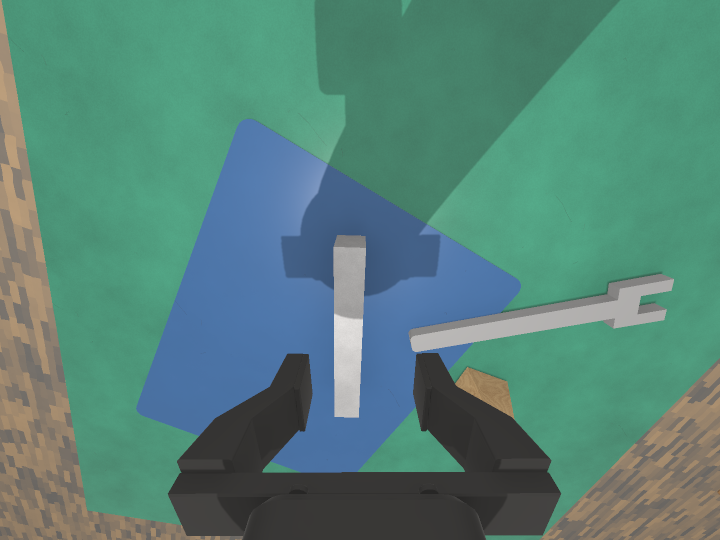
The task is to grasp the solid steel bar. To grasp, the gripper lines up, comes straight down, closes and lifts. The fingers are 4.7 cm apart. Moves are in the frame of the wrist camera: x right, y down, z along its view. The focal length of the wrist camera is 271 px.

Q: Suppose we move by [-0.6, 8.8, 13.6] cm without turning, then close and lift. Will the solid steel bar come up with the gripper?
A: No.

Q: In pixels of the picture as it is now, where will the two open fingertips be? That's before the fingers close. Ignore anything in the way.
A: [330, 411] and [379, 411]

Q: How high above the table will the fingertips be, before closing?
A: 1.1 cm

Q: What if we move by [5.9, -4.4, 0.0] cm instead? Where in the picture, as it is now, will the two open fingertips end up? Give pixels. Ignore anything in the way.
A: [440, 277] and [543, 276]

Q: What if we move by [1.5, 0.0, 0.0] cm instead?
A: [344, 374] and [448, 373]
